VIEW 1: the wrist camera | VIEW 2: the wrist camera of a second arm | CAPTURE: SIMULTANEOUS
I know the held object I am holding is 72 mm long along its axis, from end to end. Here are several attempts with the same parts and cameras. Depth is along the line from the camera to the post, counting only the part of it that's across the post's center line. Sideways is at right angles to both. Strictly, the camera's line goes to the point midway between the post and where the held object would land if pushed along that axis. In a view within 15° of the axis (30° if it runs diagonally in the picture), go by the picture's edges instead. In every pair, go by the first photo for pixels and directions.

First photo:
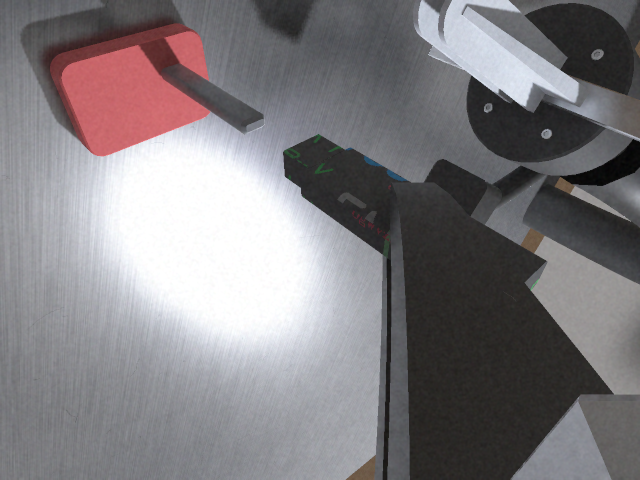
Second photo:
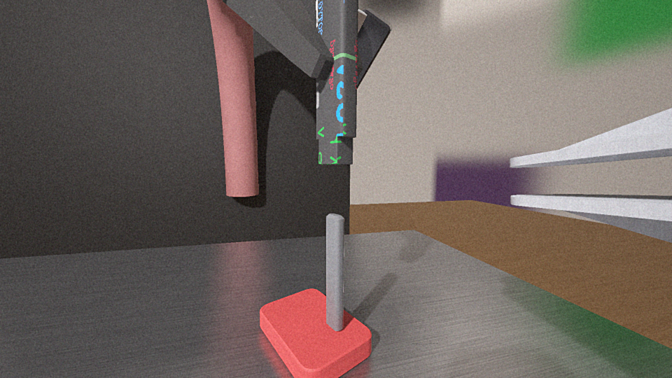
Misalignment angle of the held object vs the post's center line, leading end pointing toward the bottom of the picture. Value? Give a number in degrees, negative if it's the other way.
0
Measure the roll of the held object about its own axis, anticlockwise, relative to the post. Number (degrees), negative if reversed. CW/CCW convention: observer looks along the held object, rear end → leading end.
0
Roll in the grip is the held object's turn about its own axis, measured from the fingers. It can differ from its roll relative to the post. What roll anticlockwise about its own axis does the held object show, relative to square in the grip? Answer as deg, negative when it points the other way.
0
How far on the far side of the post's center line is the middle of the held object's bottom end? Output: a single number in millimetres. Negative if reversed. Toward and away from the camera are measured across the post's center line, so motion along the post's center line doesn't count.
0.0
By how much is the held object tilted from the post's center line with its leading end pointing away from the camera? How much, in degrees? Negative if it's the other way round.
0
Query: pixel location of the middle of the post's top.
(255, 125)
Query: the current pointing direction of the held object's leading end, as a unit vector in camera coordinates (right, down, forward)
[-0.67, -0.51, 0.54]

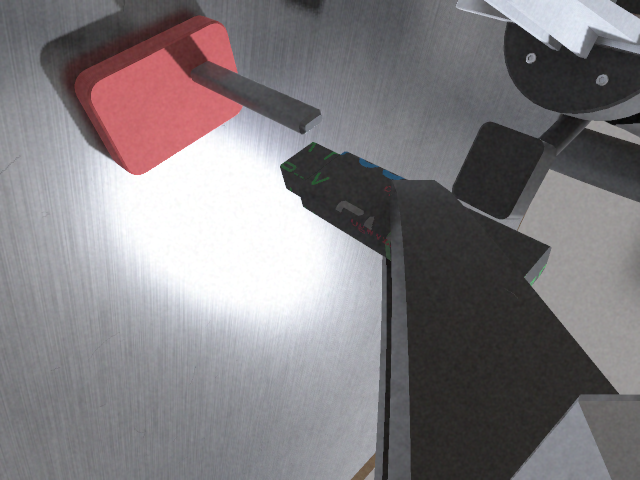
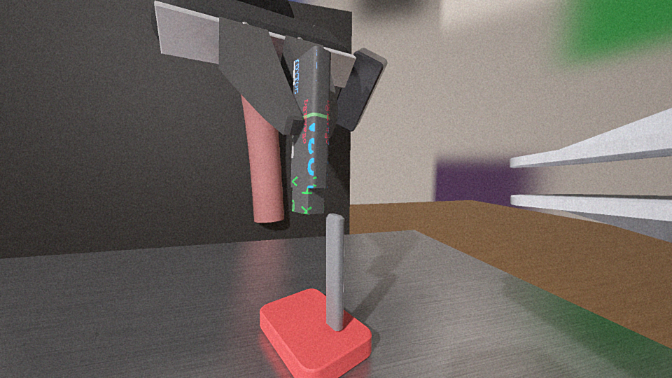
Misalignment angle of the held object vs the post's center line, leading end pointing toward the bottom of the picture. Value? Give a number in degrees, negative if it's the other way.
0
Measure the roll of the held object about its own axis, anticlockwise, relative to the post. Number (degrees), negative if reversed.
+1
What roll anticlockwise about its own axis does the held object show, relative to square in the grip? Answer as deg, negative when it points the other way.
+9
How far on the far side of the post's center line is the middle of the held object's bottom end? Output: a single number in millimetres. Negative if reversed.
+1.5
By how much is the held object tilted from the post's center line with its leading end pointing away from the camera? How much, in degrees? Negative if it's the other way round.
+5
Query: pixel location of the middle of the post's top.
(313, 123)
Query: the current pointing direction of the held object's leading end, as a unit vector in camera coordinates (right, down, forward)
[-0.69, -0.44, 0.57]

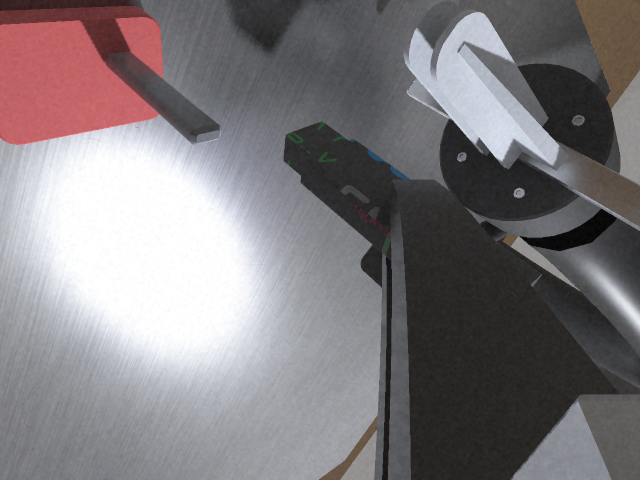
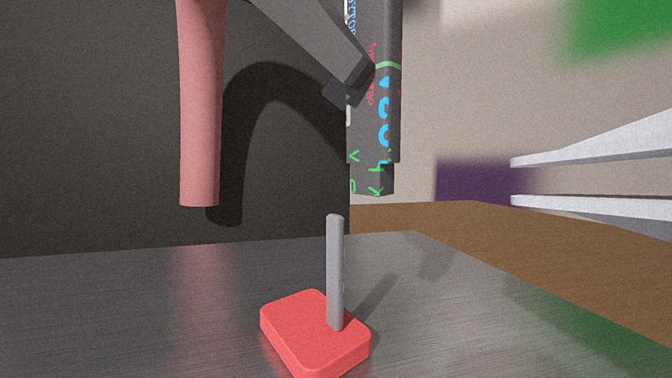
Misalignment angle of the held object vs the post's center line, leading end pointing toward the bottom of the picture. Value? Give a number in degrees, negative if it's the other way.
-1
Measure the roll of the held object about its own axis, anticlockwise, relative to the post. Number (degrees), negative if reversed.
+5
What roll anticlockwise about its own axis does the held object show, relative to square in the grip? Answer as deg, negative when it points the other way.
-4
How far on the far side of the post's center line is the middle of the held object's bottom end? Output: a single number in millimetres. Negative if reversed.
+17.9
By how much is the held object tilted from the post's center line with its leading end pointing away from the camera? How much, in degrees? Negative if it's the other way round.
-2
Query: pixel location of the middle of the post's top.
(208, 136)
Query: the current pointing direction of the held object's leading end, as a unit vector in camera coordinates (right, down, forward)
[-0.66, -0.60, 0.46]

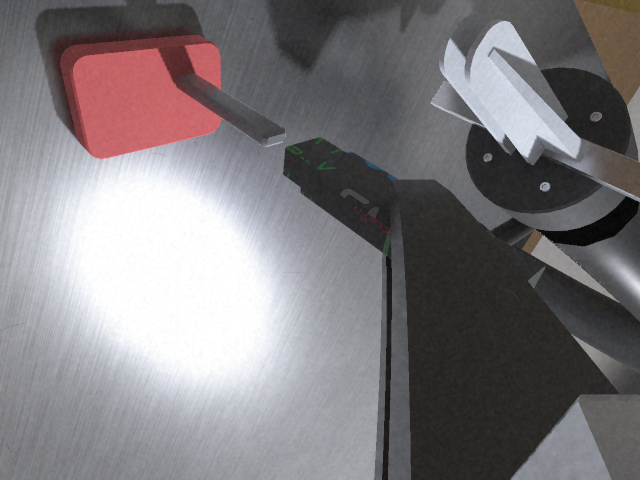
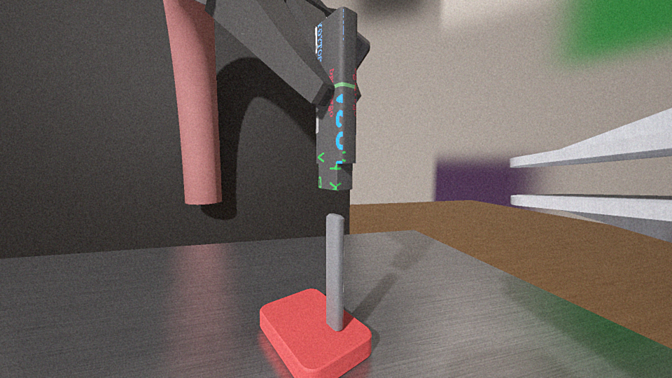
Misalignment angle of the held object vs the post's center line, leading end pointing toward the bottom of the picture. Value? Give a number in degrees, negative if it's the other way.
0
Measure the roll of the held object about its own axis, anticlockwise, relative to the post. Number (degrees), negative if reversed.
0
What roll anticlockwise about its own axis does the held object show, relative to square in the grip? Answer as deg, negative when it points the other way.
-9
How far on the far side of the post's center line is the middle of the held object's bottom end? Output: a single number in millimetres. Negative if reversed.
0.0
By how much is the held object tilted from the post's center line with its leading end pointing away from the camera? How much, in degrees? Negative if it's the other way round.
0
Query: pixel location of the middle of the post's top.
(276, 139)
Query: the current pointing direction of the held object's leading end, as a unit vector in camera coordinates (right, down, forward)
[-0.67, -0.52, 0.53]

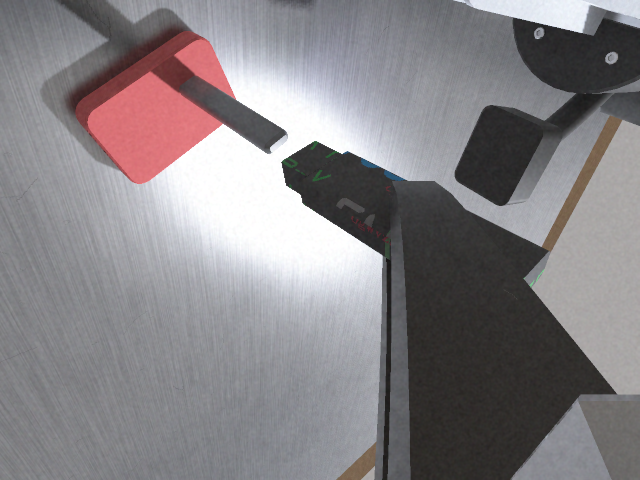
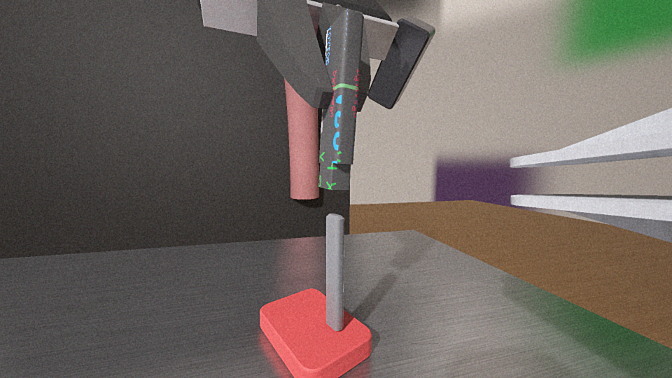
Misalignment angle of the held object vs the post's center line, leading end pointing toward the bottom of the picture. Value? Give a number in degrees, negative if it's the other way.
+3
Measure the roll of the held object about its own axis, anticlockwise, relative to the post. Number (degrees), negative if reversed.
-12
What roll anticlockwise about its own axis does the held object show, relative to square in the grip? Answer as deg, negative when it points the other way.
+5
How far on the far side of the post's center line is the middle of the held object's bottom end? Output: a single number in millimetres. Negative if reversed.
-0.6
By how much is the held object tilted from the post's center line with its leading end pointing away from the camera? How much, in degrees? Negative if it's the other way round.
+2
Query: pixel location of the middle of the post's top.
(278, 143)
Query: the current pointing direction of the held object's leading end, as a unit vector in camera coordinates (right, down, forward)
[-0.68, -0.46, 0.57]

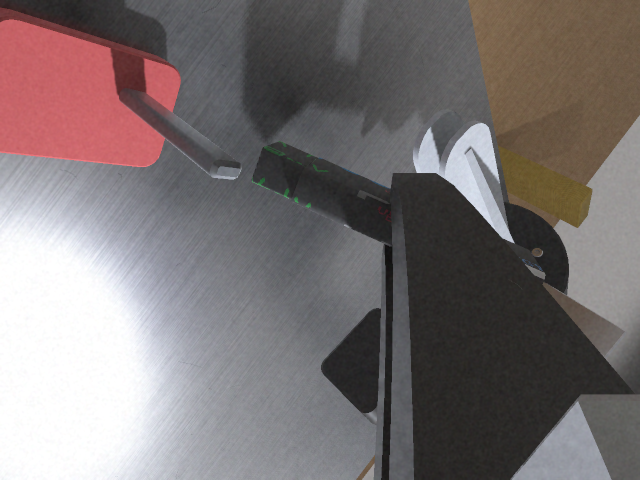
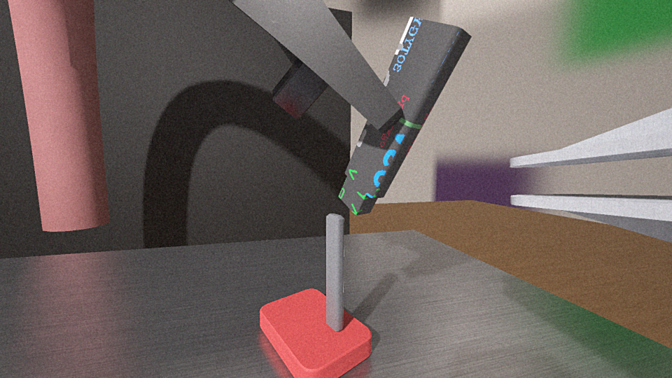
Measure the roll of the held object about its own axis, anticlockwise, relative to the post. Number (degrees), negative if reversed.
+2
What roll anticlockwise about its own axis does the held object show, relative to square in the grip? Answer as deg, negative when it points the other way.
-26
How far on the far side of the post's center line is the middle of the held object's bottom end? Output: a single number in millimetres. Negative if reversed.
+3.2
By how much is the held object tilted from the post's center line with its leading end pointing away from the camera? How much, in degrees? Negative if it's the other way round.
-29
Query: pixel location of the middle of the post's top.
(228, 171)
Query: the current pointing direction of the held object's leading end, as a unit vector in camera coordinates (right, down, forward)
[-0.91, -0.41, 0.06]
